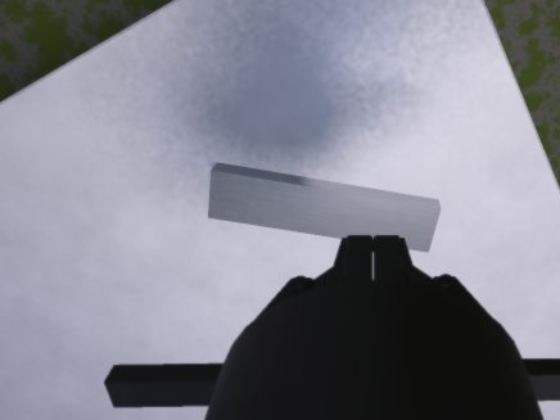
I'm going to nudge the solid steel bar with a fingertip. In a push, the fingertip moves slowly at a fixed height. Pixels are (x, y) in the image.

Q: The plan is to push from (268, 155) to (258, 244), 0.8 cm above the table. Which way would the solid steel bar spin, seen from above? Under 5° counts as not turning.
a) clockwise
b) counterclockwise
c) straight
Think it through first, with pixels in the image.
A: In the image, it goes mostly down.
The center of mass is at (325, 208).
The push's line passes left of the center of mass.
Pushing down, left of the center of mass, turns it counterclockwise.
Answer: b
